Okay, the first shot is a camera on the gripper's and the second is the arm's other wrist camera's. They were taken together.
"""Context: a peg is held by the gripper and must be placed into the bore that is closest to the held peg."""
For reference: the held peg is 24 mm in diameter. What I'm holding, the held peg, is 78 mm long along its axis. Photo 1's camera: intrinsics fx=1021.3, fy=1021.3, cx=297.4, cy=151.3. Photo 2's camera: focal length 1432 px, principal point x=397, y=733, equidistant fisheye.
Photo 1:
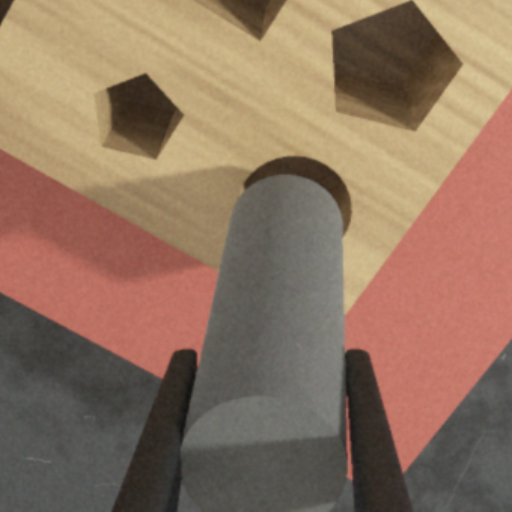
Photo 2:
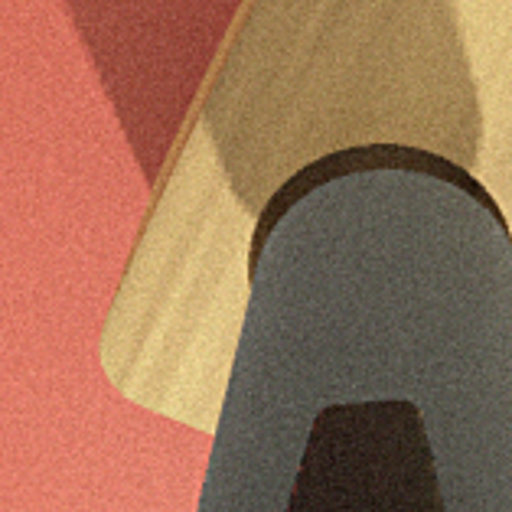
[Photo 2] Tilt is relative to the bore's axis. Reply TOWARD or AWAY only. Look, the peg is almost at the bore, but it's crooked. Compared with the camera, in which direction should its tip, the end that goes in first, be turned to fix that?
TOWARD
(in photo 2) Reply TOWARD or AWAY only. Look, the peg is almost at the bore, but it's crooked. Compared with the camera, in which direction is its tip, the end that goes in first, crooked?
AWAY
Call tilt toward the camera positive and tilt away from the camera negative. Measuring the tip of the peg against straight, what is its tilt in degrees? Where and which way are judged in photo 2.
-1.7°
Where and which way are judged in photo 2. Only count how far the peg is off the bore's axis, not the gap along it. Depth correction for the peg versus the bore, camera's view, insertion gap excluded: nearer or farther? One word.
farther
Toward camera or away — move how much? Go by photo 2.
2 mm away from the camera.
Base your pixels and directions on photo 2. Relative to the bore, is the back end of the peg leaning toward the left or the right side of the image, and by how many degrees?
Toward the left side, 1.8 degrees
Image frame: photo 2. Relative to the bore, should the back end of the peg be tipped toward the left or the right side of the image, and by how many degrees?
Toward the right side, 1.8 degrees
